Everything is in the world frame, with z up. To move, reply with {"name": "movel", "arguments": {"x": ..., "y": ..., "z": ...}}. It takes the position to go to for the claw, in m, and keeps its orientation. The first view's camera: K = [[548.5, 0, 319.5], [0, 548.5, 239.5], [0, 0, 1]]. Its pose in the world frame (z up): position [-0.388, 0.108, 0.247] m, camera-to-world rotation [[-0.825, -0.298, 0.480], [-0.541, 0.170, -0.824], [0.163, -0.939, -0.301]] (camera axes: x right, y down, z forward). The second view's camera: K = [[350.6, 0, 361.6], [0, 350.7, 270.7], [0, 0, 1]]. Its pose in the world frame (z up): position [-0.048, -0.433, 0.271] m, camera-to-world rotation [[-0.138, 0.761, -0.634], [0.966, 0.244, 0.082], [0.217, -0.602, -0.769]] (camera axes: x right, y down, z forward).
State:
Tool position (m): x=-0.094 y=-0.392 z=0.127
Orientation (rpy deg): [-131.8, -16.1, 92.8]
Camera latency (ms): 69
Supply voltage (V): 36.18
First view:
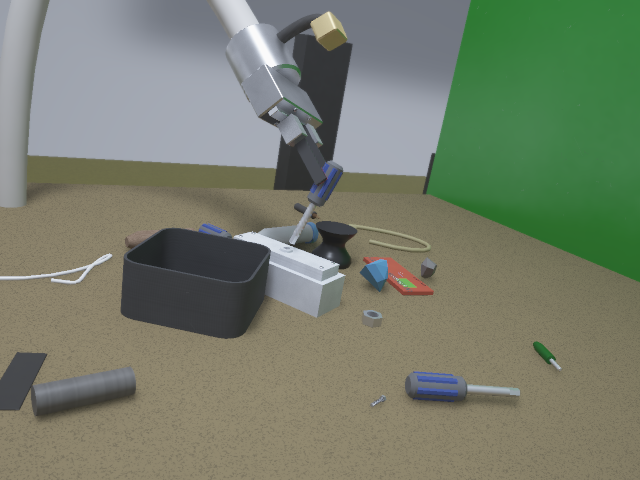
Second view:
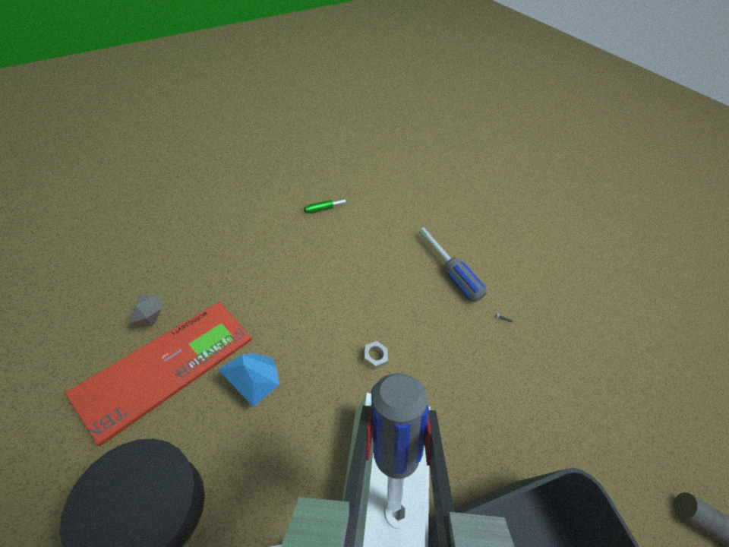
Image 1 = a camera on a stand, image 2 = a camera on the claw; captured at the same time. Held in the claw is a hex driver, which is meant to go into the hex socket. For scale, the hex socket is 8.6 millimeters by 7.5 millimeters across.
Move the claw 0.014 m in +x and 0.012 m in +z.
{"name": "movel", "arguments": {"x": -0.080, "y": -0.392, "z": 0.139}}
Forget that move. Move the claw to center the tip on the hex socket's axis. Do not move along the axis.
{"name": "movel", "arguments": {"x": -0.092, "y": -0.388, "z": 0.127}}
